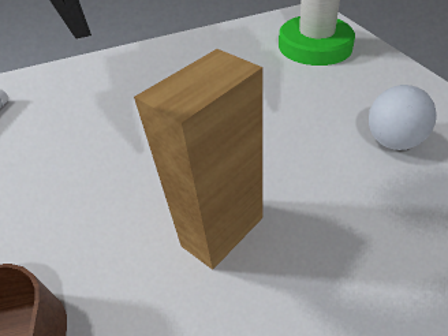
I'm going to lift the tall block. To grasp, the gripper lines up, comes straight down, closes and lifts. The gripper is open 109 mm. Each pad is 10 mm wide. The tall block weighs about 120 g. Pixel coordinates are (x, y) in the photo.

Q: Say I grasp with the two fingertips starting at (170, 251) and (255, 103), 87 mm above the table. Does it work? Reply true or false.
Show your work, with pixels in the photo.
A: Way in: clear.
The fingers overlap it by 37 mm from their tips.
They meet a corner or a slope.
That's too steep for friction to hold.
Answer: false
